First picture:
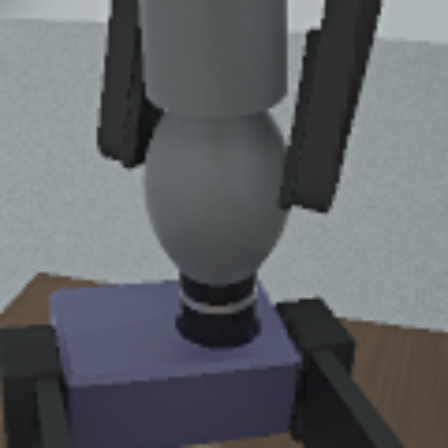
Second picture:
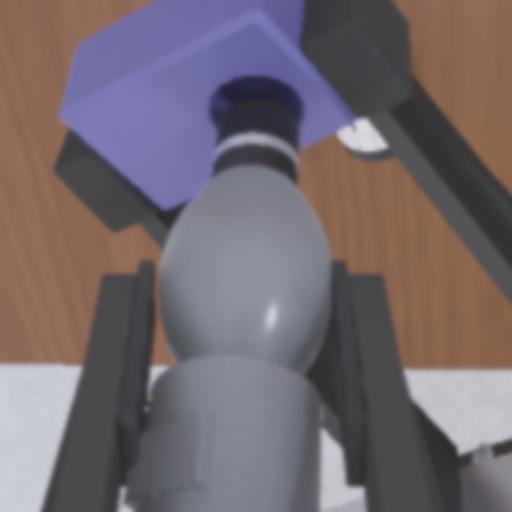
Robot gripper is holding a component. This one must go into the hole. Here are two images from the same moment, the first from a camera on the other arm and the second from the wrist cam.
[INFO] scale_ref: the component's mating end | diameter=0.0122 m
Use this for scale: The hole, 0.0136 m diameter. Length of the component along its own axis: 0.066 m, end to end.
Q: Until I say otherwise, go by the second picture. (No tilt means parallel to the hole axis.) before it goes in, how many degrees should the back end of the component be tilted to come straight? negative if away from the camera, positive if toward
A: +3°
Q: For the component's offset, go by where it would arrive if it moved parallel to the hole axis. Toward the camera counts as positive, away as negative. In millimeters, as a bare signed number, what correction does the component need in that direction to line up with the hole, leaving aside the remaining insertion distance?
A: 2
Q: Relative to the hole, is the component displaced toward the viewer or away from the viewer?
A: Away from the viewer
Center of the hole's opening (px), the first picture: [218, 322]
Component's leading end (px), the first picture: [217, 325]
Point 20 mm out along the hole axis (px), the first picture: [226, 215]
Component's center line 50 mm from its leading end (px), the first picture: [214, 28]
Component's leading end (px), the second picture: [259, 124]
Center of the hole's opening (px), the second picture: [256, 110]
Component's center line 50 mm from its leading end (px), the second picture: [229, 479]
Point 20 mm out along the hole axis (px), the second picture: [251, 221]
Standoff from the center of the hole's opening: 1 mm
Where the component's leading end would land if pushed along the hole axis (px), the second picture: [259, 120]
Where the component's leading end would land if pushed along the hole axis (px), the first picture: [217, 329]
